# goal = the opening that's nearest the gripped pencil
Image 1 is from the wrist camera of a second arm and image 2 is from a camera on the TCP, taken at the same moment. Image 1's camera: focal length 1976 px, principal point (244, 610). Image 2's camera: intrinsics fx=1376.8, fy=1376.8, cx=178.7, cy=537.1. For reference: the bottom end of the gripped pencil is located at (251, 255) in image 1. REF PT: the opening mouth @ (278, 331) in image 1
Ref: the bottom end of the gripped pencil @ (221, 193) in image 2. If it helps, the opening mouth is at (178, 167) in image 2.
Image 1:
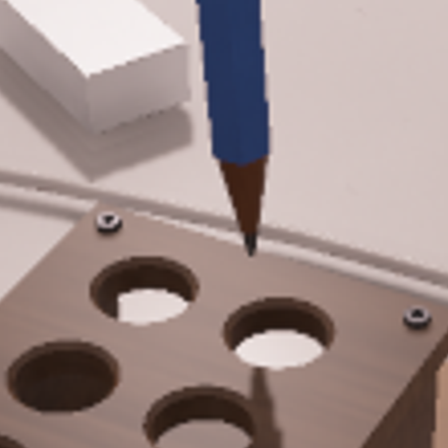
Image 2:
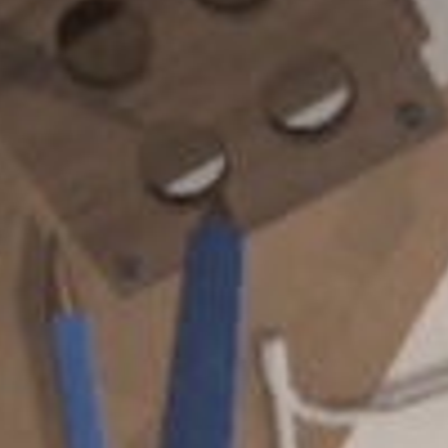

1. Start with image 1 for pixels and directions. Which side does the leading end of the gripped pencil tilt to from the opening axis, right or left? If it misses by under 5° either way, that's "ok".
ok
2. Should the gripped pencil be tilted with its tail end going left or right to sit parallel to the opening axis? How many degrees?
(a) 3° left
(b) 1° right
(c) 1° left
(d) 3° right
d
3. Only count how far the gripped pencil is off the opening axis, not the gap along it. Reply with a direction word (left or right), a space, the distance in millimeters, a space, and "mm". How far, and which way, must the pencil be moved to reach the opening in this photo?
right 4.1 mm
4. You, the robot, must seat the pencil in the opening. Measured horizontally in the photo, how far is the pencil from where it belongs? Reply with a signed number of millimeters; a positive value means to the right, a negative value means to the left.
-4.1 mm
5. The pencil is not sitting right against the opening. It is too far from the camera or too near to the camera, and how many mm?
Too far from the camera, by 6.6 mm.
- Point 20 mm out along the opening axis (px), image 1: (277, 229)
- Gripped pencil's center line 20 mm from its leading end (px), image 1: (242, 152)
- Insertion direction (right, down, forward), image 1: [0.02, 0.69, 0.72]
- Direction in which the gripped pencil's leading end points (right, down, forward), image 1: [0.07, 0.65, 0.76]
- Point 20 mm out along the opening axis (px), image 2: (173, 219)
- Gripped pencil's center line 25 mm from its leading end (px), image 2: (215, 254)
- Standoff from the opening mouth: 10.5 mm
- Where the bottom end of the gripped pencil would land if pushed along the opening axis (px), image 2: (222, 166)
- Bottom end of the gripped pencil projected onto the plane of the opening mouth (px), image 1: (253, 307)
